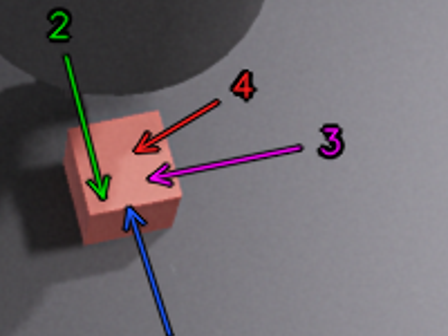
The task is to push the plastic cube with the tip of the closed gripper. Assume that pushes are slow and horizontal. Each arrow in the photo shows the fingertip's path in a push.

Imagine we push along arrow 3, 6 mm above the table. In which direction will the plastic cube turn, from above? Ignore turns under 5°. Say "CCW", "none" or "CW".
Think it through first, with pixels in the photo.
The push goes from (299, 147) to (150, 178).
In the photo, it goes mostly left.
The center of mass is at (120, 178). Projected to the push's height, it's at (119, 186).
The push's line passes through the center of mass.
Pushing left, through the center of mass, slides it with almost no turn.
Answer: none
